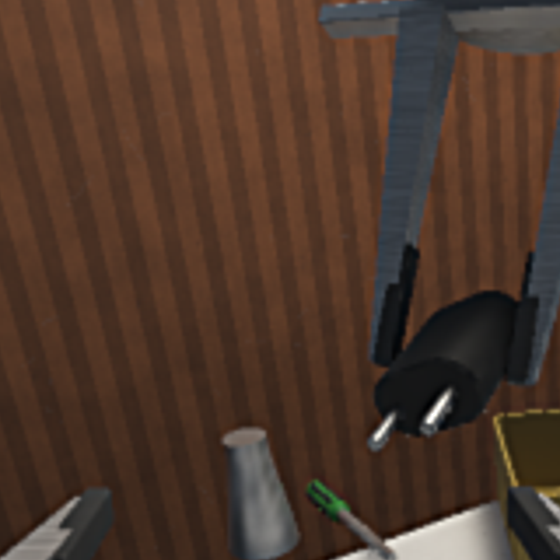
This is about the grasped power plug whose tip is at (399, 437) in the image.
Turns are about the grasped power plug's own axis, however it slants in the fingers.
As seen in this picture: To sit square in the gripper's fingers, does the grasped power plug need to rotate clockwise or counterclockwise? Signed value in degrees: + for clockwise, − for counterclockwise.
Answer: 30
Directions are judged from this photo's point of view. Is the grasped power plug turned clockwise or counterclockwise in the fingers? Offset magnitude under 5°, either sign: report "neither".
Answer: counterclockwise
